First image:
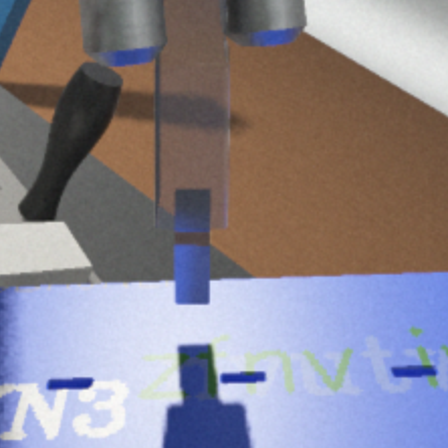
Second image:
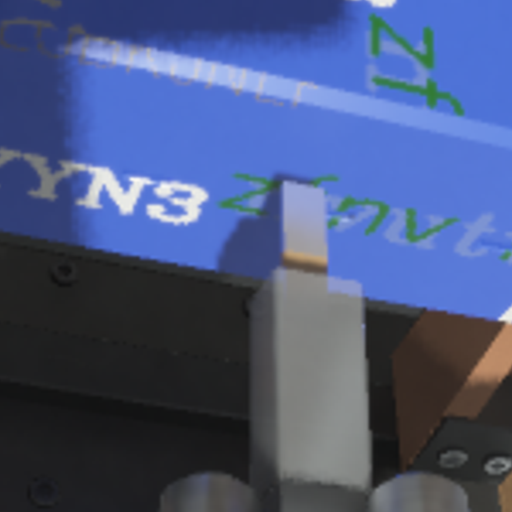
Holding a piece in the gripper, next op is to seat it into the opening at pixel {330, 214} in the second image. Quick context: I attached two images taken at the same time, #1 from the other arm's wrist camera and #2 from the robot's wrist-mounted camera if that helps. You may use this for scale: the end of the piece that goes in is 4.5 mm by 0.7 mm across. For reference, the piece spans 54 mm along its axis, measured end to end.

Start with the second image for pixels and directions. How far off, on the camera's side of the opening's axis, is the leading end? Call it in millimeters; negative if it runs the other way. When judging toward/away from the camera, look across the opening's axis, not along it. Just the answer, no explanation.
11
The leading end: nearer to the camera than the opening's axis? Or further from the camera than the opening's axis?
nearer
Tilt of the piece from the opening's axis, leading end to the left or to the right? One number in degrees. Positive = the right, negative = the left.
-2.2
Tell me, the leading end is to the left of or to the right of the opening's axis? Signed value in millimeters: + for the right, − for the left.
-3
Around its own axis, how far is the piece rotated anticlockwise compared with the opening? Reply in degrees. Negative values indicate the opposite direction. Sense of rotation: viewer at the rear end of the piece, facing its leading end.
-2.3
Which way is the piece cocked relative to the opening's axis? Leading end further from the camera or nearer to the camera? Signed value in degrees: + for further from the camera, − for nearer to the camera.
1.1
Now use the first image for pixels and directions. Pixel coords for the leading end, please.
(192, 302)
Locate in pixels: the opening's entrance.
(243, 377)
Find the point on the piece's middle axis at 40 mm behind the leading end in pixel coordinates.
(193, 5)
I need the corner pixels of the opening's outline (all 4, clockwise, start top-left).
(221, 374), (264, 372), (265, 380), (221, 382)
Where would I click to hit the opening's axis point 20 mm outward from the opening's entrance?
(240, 225)
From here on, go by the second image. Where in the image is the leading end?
(302, 186)
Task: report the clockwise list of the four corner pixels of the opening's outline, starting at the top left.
(310, 206), (354, 215), (350, 221), (306, 212)
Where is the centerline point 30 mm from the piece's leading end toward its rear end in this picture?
(310, 459)
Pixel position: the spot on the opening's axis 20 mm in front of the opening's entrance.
(329, 379)
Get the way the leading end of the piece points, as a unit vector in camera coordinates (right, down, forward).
[-0.03, -0.83, 0.56]
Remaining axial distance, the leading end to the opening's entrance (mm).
3 mm
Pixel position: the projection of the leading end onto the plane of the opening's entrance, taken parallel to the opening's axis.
(303, 159)
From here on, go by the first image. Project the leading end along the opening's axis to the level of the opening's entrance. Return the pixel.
(193, 326)
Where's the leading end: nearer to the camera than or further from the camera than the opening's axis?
further
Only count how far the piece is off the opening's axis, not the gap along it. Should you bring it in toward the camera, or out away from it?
In toward the camera
